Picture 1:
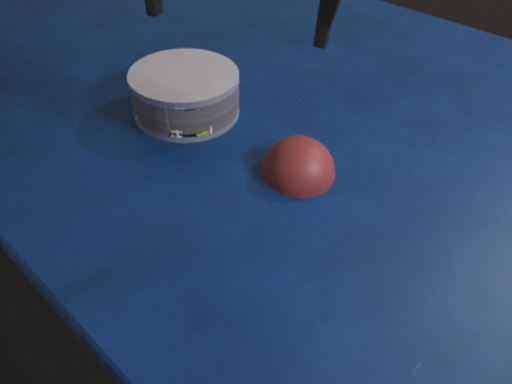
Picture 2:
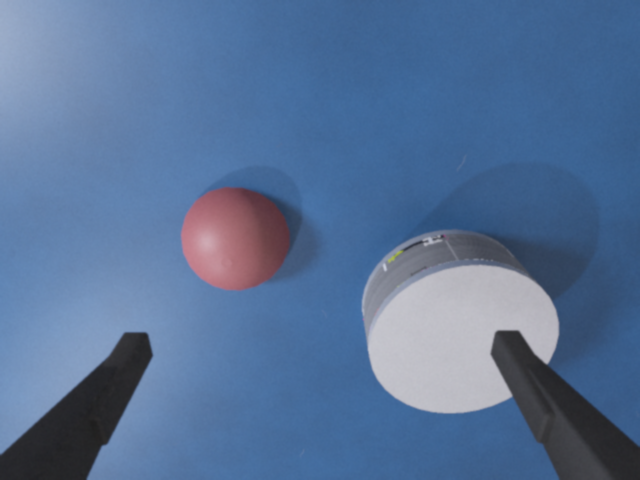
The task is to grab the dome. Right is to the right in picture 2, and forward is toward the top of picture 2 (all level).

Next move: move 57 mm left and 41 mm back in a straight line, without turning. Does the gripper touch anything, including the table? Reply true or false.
false
